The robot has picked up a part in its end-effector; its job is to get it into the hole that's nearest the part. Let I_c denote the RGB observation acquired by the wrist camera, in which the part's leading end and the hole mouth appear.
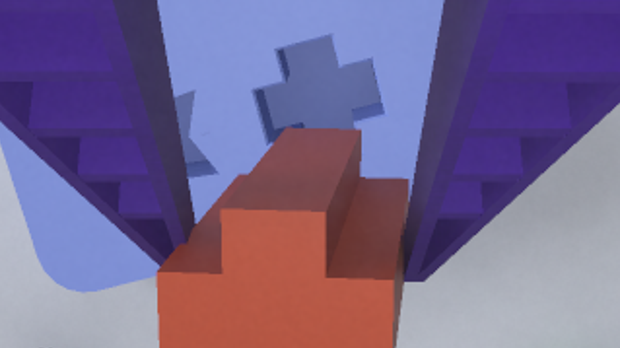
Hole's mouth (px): [319, 102]
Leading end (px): [323, 212]
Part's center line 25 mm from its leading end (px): [303, 259]
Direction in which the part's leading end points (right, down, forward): [0.11, -0.25, 0.96]
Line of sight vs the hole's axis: 7 degrees
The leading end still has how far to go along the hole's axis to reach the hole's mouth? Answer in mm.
Can't tell exactly when looking along the axis: roughly 63 to 89 mm. A side view would help.
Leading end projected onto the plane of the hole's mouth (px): [326, 132]
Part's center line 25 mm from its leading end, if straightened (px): [321, 254]
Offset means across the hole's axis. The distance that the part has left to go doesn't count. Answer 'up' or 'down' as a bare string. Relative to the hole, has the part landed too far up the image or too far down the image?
down
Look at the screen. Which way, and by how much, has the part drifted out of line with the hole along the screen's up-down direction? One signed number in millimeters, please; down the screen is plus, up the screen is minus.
+6.6 mm
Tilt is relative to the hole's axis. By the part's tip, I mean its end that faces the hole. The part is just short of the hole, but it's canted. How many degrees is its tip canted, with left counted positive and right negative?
-6°
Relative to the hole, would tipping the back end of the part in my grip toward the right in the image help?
Yes
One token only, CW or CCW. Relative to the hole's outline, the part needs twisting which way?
CCW
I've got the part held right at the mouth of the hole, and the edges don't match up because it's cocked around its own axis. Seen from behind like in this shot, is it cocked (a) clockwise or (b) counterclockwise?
a
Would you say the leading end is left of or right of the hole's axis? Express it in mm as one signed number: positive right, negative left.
+1.6
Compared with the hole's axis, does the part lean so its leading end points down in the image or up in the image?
Up
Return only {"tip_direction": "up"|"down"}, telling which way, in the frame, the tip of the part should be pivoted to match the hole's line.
{"tip_direction": "down"}
